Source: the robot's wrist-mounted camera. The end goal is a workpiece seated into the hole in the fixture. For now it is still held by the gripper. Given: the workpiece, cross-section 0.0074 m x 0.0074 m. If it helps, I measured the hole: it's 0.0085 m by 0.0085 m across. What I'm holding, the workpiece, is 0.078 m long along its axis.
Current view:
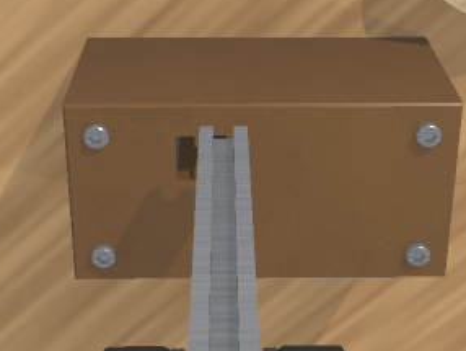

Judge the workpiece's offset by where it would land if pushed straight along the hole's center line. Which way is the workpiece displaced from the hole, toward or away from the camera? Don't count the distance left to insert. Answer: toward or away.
toward
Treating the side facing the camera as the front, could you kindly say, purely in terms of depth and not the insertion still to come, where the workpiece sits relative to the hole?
In front of it
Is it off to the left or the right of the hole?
right
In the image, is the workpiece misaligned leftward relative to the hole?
No
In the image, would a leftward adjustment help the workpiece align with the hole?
Yes
